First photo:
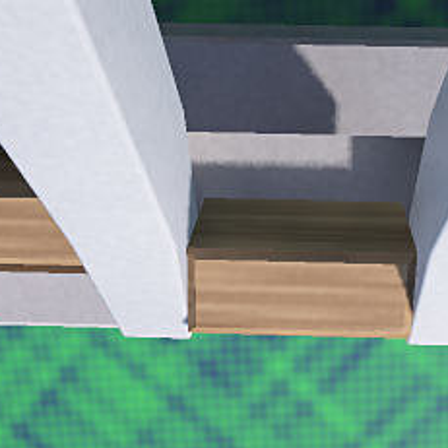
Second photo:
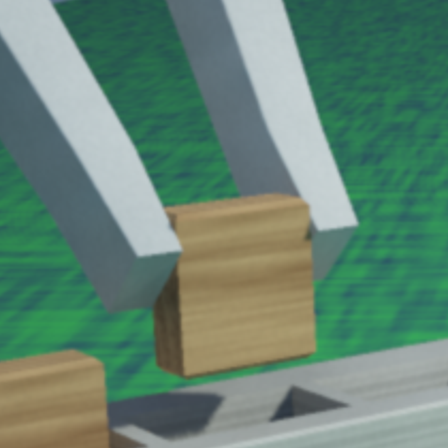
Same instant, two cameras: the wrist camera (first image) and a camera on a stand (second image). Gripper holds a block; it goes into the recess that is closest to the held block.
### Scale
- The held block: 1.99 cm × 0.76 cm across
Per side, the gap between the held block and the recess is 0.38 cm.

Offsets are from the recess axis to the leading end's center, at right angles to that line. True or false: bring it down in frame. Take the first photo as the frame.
False
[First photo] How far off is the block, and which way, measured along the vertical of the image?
1 mm toward the bottom
